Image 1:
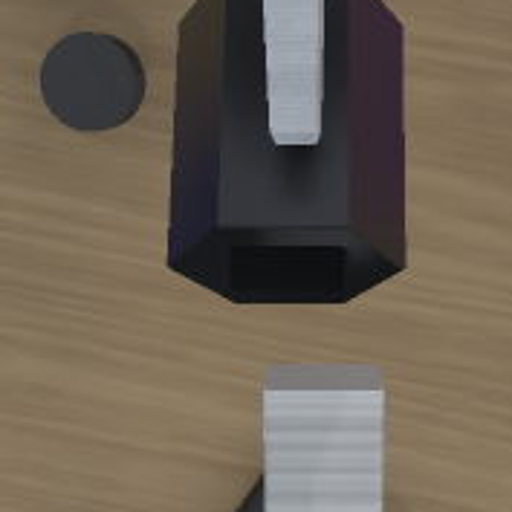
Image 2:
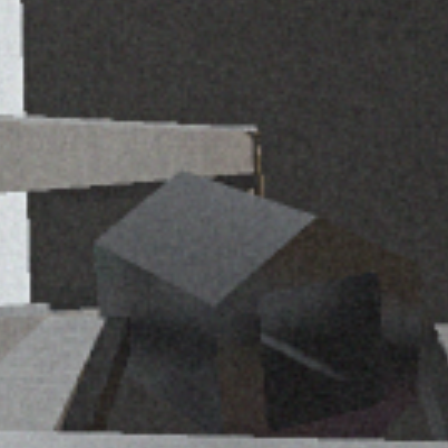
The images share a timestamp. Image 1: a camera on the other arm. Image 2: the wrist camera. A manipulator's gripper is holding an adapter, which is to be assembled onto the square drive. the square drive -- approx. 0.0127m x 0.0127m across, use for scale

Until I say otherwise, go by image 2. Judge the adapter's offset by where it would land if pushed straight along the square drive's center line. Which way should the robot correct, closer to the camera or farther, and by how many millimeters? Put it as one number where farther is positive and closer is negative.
+4 mm
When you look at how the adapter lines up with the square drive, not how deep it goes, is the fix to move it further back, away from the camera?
Yes
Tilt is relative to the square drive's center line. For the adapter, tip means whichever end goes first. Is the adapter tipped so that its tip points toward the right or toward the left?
Its tip points toward the left.
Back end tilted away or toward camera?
toward
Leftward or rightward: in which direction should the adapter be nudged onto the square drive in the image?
Rightward
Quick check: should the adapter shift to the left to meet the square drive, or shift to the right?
It should shift to the right.
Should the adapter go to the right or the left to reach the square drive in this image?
The right
